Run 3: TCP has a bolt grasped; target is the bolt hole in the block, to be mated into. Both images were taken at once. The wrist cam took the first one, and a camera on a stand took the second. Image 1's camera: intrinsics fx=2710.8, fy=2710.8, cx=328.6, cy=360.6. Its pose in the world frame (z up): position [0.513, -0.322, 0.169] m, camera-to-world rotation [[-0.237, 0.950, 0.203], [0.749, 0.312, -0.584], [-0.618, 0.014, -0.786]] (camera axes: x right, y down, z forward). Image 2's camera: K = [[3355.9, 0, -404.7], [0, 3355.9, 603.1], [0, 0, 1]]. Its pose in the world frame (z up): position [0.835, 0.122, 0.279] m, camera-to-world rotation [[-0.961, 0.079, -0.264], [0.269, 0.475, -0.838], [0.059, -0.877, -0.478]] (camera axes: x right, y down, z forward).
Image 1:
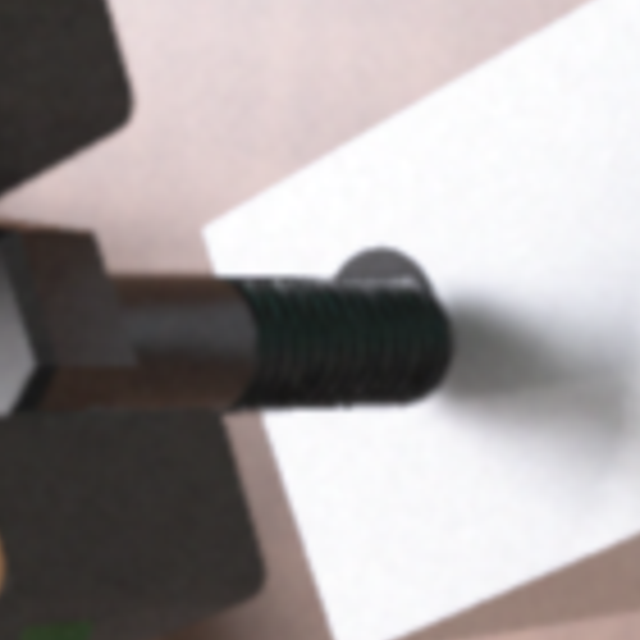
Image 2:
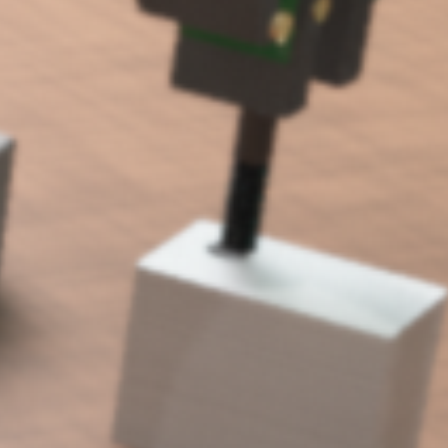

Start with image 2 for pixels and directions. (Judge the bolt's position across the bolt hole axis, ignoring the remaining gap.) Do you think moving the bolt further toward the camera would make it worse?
Yes
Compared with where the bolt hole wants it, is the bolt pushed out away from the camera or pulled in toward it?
Pulled in
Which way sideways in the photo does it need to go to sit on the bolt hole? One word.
left
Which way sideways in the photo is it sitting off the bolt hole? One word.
right
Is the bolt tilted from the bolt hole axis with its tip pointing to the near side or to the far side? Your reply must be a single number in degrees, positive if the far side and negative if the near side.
0
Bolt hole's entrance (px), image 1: [379, 320]
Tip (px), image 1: [404, 342]
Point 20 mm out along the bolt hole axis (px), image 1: [160, 321]
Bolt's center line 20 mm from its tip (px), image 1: [180, 344]
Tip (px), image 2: [237, 247]
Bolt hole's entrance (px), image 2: [228, 250]
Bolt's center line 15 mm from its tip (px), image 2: [249, 173]
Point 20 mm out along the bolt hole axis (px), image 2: [243, 152]
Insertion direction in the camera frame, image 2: [-0.06, 0.88, 0.48]
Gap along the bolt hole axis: 2.3 mm
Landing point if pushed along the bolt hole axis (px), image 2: [236, 258]
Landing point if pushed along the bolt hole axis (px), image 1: [427, 342]
